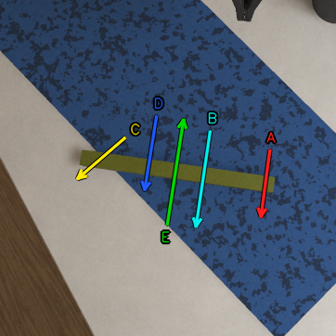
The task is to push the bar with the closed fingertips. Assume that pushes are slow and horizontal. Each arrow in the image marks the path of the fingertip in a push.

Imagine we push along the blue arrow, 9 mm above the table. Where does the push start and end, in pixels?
From (156, 116) to (144, 189)

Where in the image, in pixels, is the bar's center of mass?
(177, 171)

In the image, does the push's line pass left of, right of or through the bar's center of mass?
Left of it

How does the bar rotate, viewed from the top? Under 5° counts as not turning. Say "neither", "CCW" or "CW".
CCW
